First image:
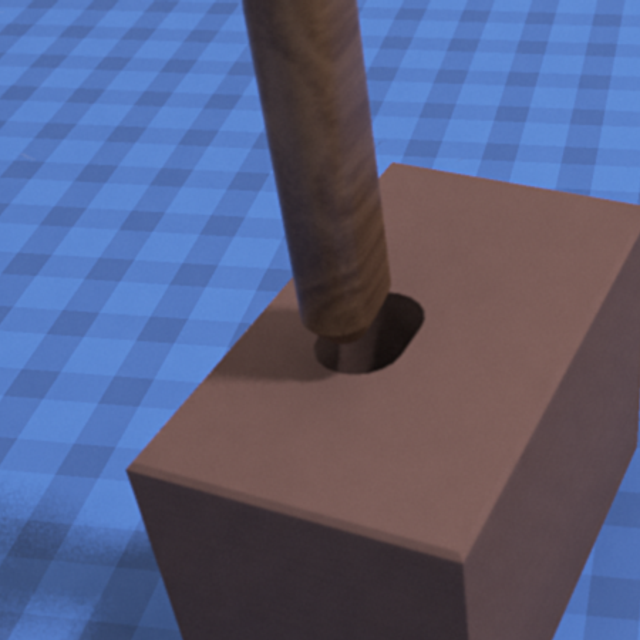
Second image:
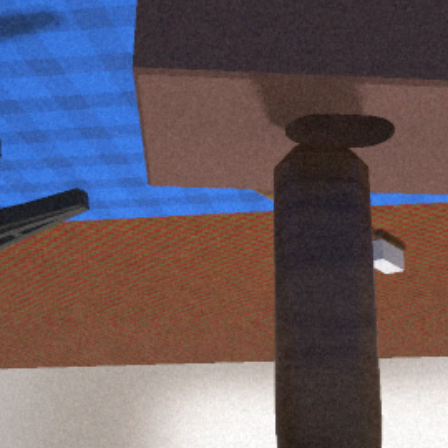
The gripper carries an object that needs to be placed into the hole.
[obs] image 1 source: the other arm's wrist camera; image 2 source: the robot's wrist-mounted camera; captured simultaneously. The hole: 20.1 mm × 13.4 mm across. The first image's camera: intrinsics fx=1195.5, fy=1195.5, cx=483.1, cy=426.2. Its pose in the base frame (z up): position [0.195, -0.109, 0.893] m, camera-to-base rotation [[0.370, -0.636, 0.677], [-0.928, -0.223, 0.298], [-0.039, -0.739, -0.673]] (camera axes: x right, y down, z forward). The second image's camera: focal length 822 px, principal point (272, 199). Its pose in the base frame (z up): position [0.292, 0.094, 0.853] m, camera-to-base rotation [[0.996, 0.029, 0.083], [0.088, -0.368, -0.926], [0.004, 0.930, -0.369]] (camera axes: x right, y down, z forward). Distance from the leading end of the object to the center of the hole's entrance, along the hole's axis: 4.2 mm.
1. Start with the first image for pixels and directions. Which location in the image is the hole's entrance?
(370, 331)

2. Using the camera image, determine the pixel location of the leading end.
(350, 322)

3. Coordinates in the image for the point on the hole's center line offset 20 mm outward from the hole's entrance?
(354, 214)

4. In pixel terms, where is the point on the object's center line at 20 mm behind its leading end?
(331, 200)

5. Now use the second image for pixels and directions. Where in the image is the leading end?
(320, 149)

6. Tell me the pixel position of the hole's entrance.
(339, 131)

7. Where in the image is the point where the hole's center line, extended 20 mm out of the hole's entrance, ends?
(343, 235)

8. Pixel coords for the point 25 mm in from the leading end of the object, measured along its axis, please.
(324, 285)

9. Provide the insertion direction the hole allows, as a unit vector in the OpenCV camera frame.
[0.00, -0.93, 0.37]

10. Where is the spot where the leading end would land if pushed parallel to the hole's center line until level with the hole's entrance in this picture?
(320, 128)

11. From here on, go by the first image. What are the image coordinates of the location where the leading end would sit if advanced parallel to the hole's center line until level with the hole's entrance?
(353, 345)

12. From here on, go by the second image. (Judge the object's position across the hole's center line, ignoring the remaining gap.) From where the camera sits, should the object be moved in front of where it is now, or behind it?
behind

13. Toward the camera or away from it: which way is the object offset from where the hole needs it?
Toward

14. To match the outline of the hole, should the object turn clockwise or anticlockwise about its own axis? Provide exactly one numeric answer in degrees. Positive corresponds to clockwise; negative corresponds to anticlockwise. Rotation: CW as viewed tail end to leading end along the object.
4

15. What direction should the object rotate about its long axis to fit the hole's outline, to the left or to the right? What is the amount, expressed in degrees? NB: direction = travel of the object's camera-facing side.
4 degrees right
